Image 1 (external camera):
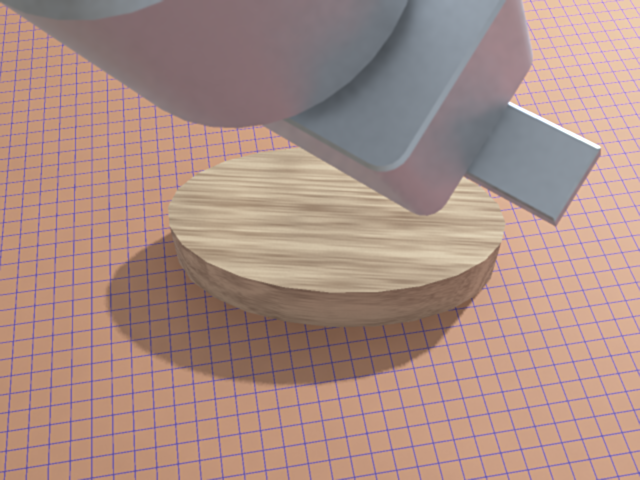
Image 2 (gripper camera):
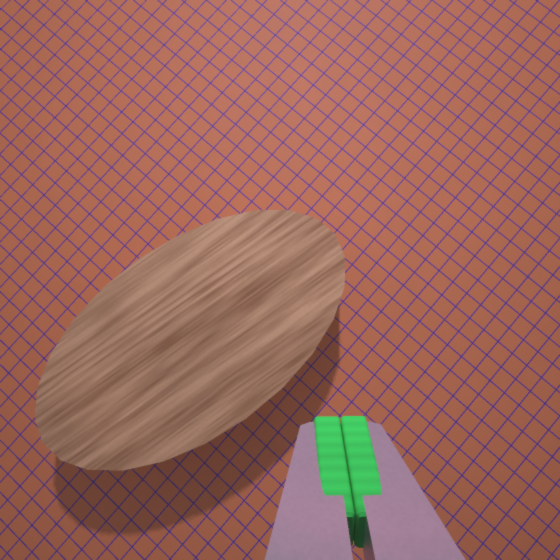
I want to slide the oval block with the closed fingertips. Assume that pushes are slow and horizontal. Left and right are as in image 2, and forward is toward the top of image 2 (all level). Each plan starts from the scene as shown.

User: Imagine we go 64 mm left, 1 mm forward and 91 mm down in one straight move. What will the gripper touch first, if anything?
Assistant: The oval block

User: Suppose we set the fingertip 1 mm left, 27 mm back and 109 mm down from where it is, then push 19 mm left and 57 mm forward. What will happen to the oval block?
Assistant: It slides, and turns counterclockwise by about 25° (seen from above).

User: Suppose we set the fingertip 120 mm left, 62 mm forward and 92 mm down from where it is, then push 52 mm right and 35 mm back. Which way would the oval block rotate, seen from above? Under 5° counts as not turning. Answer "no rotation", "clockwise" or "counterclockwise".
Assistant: no rotation
